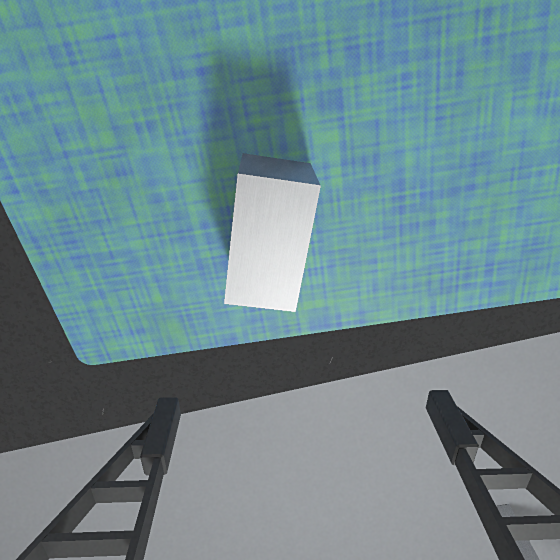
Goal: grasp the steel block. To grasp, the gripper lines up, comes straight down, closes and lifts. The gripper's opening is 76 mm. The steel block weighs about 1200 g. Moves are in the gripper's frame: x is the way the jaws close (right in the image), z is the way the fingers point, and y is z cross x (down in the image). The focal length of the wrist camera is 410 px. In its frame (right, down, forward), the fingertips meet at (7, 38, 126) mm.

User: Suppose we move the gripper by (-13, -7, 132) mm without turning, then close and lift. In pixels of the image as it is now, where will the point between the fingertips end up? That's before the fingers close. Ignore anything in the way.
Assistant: (262, 228)

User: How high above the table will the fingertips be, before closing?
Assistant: 28 mm

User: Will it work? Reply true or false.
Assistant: true

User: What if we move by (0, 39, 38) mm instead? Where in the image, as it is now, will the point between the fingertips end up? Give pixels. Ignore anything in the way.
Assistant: (294, 405)

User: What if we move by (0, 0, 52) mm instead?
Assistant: (293, 311)

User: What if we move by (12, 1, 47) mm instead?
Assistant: (323, 319)

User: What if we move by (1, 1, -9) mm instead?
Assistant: (310, 428)

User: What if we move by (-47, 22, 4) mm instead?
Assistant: (162, 446)

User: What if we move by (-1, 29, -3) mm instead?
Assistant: (300, 473)

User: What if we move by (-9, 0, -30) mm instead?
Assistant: (277, 495)
